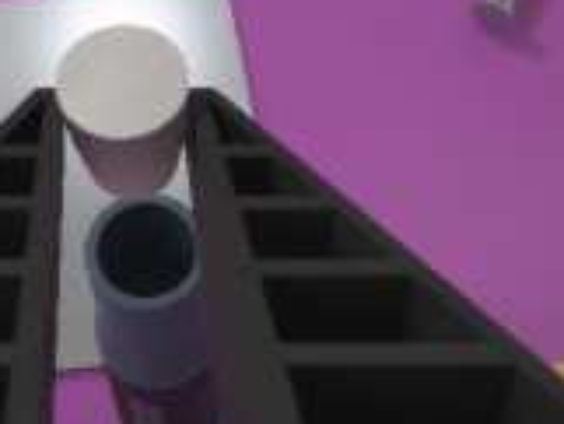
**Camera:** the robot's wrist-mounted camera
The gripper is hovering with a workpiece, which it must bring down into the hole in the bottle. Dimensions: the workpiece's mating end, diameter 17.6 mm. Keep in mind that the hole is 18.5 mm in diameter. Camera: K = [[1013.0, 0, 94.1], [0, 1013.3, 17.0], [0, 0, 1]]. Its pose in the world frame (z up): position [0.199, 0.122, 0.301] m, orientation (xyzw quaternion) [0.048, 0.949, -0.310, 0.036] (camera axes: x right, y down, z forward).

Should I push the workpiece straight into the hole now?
Yes. It's lined up and straight, so guide it straight in.

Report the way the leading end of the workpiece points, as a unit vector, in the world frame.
[0.00, 0.00, -1.00]

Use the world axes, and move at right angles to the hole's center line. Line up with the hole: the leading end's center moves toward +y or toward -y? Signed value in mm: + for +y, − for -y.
0.0

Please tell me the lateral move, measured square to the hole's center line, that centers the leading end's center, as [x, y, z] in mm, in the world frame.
[0.0, 0.0, 0.0]

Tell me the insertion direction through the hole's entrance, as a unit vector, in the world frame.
[0.00, 0.00, -1.00]
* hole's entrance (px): (146, 249)
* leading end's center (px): (133, 157)
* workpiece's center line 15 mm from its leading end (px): (126, 108)
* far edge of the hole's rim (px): (139, 203)
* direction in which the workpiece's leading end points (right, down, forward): [0.10, 0.58, 0.81]
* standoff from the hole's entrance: 35.7 mm
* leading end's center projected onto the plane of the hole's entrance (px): (146, 249)
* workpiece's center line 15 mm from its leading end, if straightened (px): (126, 108)
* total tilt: 0°
